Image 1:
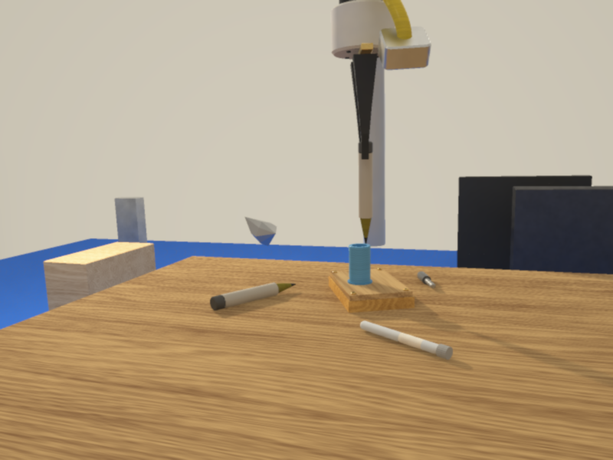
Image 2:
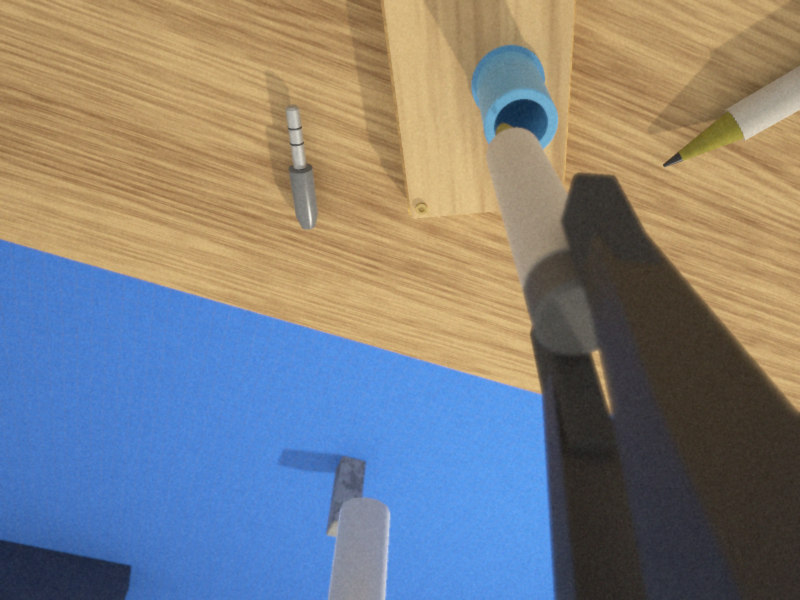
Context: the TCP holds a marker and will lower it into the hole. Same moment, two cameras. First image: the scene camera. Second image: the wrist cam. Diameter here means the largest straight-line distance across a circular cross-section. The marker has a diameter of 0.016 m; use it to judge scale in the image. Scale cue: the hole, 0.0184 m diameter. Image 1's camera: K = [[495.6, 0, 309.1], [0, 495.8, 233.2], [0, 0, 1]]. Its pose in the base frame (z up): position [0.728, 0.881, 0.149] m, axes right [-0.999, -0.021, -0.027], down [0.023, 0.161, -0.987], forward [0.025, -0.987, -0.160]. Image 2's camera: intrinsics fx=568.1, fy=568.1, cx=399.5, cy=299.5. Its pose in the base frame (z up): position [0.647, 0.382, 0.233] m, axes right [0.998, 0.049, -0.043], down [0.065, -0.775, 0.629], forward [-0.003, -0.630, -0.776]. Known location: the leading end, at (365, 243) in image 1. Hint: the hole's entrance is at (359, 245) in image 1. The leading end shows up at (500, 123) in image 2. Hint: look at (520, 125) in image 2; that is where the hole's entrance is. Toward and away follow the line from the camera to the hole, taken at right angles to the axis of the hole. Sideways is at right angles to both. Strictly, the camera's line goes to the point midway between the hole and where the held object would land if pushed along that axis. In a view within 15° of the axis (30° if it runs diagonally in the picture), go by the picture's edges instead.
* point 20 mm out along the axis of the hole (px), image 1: (359, 228)
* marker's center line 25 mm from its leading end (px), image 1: (365, 222)
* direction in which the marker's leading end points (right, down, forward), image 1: [0.03, 0.96, 0.26]
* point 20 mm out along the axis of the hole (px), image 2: (528, 150)
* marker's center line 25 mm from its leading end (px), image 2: (510, 147)
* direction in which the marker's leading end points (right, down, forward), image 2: [0.03, -0.54, 0.84]
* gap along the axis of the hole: 0.002 m
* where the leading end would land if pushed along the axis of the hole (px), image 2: (500, 121)
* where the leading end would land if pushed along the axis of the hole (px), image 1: (365, 245)

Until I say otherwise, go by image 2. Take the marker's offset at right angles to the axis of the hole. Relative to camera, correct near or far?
Far

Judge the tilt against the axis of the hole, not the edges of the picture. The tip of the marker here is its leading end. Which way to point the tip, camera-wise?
Toward the camera.

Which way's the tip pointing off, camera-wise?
Away from the camera.

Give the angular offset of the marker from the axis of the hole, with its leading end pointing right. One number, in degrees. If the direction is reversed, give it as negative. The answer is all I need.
-3

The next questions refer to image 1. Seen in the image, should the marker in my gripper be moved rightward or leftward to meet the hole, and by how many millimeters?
Leftward, 7 mm

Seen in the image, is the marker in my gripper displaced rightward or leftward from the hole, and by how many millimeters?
Rightward, 7 mm

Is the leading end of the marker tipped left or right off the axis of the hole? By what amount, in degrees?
0°
